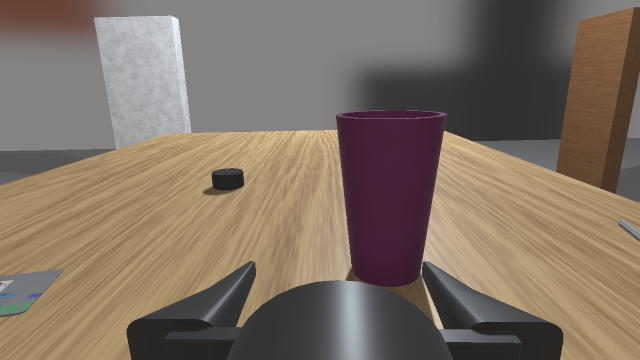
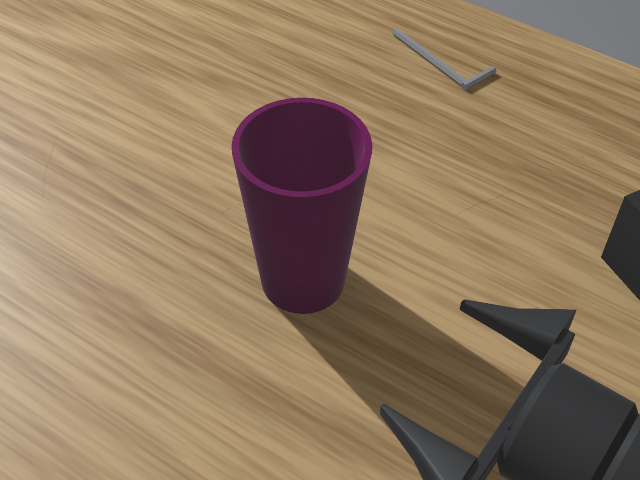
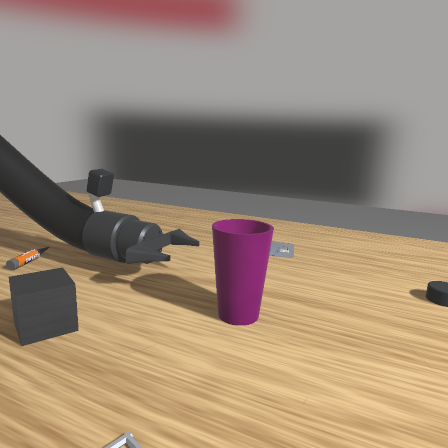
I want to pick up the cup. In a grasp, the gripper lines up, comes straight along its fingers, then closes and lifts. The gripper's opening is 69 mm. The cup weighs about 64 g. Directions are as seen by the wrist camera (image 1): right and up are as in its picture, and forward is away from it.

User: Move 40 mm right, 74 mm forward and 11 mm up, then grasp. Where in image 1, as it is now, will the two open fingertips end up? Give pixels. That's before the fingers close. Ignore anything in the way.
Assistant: [341, 220] and [453, 220]

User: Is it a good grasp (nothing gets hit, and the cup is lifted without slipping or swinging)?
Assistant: No
